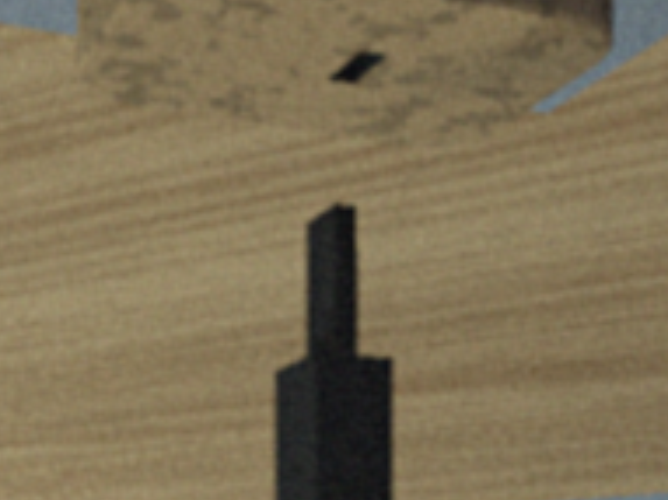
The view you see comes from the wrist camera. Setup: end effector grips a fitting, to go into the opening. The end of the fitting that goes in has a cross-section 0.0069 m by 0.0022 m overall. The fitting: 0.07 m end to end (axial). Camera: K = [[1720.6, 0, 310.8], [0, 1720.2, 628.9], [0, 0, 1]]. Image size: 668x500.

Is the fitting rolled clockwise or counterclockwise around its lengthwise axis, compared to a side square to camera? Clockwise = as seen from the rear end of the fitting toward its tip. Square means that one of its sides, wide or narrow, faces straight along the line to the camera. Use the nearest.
clockwise
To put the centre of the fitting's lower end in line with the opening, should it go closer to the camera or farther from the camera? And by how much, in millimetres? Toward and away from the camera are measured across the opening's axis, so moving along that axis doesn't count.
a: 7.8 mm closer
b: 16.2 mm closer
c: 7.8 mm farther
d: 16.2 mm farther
a
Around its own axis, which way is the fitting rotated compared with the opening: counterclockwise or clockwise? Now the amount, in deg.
0.2 deg clockwise
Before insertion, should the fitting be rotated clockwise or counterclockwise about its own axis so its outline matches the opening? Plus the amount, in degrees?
0.2 deg counterclockwise
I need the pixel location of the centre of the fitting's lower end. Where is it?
[331, 214]
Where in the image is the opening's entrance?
[357, 67]
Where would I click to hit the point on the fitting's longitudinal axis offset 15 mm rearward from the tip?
[332, 370]
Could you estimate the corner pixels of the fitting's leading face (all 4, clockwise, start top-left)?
[305, 223], [335, 202], [357, 205], [326, 225]
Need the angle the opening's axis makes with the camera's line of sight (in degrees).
67.9
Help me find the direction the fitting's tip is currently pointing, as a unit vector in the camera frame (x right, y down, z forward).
[-0.01, -1.00, 0.07]
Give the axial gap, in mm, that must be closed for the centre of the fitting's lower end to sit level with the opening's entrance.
11.1 mm
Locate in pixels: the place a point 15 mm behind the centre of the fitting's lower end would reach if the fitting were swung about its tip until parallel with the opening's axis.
[332, 370]
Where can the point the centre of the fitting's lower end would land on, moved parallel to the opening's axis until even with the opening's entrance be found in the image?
[330, 100]
